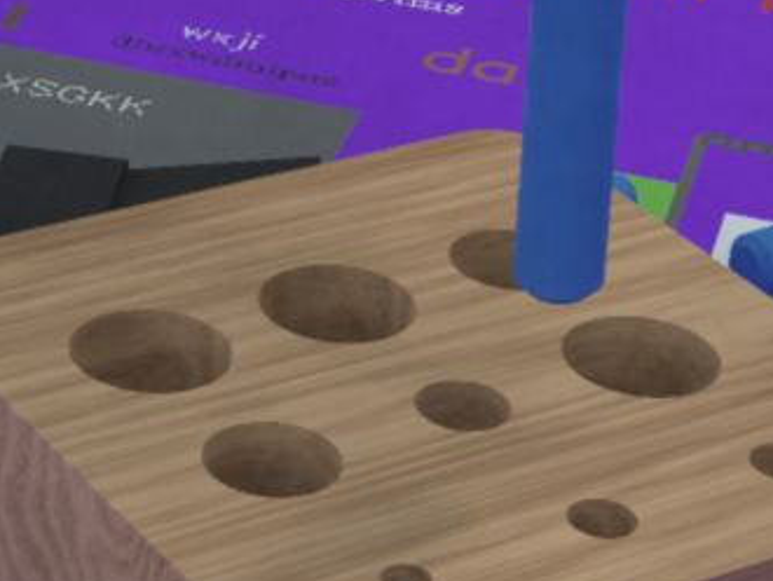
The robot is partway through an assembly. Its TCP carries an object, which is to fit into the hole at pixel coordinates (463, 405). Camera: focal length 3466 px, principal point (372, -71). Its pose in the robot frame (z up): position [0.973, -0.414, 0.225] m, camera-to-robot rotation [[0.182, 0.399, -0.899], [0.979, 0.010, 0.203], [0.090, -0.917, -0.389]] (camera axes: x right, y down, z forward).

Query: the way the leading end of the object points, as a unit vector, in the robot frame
[-0.03, 0.05, -1.00]
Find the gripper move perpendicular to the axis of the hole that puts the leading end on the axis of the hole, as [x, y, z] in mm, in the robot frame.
[-10.9, -5.4, 0.0]
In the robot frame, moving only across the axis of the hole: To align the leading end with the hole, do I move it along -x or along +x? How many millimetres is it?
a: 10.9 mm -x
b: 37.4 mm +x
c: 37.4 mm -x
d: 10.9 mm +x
a
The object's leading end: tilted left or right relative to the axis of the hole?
right
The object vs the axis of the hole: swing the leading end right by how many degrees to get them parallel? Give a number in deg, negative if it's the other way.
-2
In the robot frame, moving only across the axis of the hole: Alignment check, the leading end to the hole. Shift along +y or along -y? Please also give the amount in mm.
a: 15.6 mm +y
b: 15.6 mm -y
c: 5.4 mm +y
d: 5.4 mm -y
d
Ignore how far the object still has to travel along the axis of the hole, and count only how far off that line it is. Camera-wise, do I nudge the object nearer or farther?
farther
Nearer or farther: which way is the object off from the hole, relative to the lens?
Nearer
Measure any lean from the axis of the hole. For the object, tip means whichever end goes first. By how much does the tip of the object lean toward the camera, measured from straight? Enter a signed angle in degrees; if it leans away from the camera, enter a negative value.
-3°
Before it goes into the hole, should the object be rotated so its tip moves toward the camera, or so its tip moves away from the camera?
It should be rotated so its tip moves toward the camera.
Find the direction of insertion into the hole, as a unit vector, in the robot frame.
[0.00, 0.00, -1.00]
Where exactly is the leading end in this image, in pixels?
(557, 287)
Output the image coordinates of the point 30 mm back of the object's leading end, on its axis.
(577, 22)
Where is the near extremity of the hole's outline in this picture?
(459, 430)
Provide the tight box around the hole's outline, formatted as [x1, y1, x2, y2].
[414, 380, 512, 431]
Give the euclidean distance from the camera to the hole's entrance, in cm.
37.0 cm
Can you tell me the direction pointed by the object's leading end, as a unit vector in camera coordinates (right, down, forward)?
[-0.04, 0.90, 0.43]
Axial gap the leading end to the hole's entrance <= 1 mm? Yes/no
no
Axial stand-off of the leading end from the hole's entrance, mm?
20.3 mm
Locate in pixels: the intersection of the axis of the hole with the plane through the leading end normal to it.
(483, 236)
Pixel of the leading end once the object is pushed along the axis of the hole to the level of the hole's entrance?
(535, 460)
